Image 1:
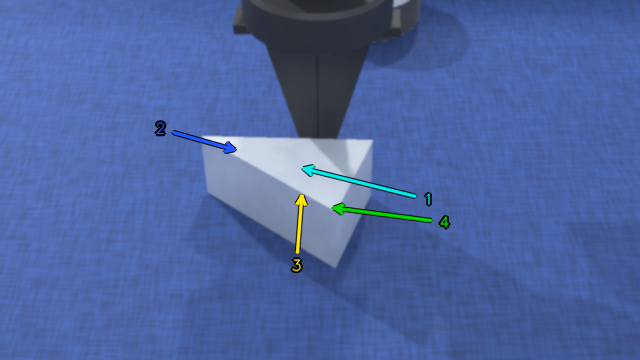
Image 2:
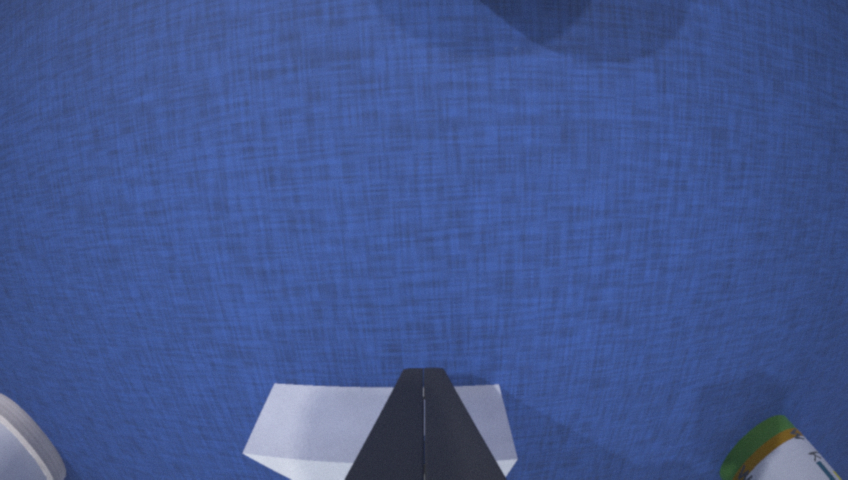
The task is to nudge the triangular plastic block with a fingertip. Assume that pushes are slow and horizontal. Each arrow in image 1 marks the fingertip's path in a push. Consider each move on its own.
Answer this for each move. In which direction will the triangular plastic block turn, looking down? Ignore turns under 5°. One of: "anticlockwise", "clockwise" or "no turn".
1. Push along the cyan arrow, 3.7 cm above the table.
no turn
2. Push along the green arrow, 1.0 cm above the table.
no turn
